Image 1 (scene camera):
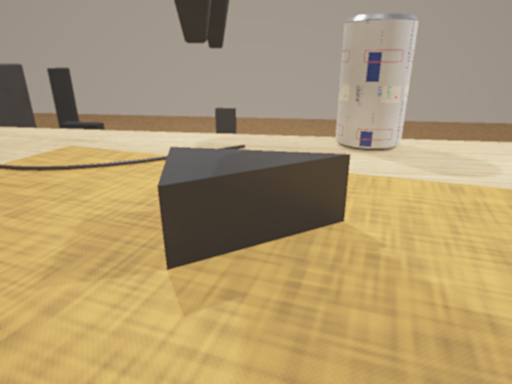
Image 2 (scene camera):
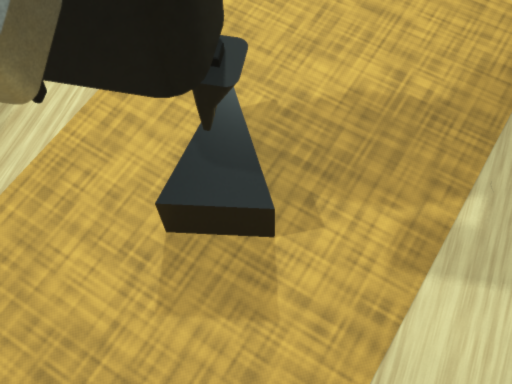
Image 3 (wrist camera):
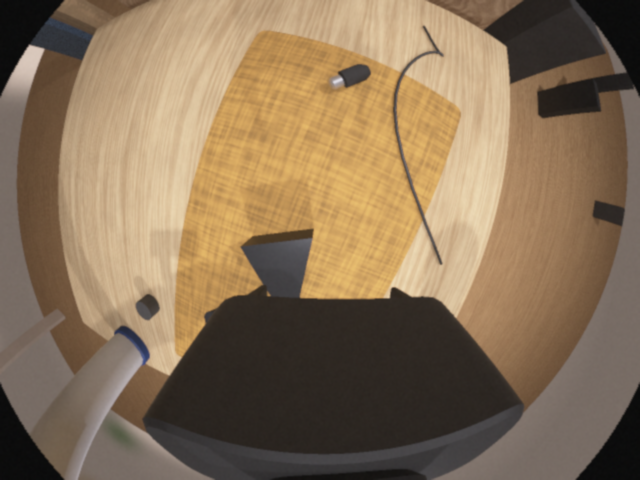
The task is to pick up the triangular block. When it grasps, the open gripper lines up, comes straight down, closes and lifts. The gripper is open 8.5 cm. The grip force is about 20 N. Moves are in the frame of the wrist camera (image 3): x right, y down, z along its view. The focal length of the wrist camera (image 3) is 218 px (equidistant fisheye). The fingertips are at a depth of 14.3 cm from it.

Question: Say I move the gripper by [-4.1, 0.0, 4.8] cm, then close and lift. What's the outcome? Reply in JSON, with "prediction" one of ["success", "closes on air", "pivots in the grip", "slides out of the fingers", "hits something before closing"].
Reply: {"prediction": "closes on air"}
